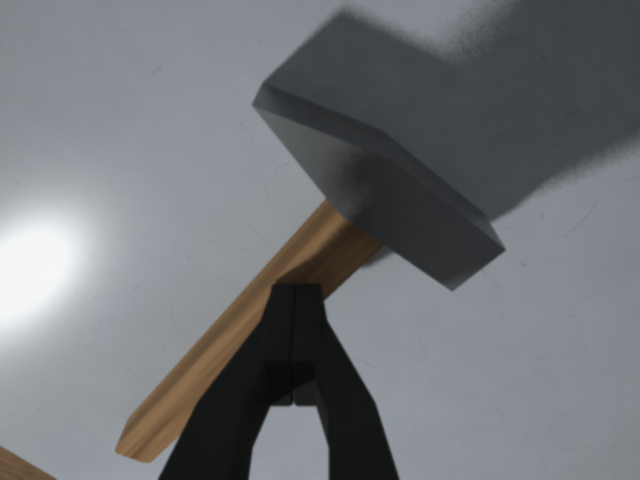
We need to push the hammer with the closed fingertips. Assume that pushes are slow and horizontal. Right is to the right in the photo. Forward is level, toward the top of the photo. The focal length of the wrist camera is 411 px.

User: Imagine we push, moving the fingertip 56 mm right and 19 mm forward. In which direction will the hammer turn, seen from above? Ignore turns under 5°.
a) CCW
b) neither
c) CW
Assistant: a

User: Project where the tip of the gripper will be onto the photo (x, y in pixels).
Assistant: [478, 261]
